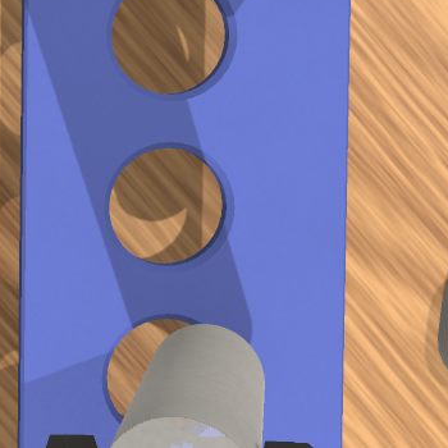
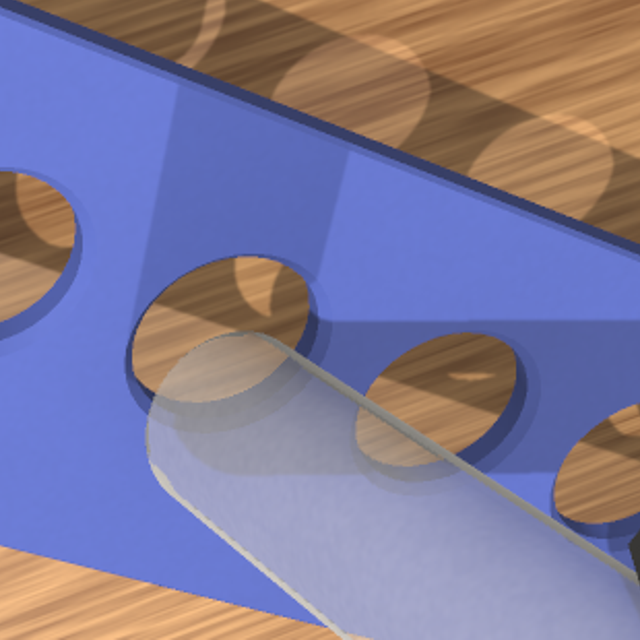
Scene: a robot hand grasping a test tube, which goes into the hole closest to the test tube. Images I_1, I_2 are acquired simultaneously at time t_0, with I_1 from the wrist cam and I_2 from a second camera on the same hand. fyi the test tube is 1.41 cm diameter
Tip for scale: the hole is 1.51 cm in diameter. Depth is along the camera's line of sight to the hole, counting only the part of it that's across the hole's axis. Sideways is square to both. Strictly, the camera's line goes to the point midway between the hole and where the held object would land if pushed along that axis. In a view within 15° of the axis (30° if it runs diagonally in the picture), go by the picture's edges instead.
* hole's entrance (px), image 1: x=167, y=378
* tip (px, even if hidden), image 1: x=206, y=378
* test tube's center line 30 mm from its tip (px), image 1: x=191, y=436
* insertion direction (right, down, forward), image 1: [-0.04, -0.04, 1.00]
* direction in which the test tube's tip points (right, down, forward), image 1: [0.27, -0.01, 0.96]
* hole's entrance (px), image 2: x=229, y=345
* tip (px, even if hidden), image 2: x=222, y=415
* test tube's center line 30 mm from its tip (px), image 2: x=449, y=583
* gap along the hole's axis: 0.31 cm
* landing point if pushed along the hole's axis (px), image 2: x=209, y=390
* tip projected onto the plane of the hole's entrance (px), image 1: x=200, y=373

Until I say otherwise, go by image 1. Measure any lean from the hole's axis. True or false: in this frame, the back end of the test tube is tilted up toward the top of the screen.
True

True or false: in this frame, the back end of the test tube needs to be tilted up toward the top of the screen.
False

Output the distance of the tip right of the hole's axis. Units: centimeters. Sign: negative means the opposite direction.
0.42

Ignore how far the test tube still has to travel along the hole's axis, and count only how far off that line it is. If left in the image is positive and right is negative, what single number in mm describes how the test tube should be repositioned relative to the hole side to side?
+4.2 mm

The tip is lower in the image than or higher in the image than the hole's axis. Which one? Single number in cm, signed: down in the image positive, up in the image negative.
-0.07

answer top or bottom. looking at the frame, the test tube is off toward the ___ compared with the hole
top

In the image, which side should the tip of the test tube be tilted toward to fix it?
Left

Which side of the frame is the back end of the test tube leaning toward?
Left

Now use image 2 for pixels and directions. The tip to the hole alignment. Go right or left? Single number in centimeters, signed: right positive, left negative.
0.30

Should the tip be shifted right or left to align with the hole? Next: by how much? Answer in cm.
right, 0.30 cm

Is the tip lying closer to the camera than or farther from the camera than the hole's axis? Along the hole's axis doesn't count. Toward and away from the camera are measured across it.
farther

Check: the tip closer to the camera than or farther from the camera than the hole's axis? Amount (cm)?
farther, 0.31 cm
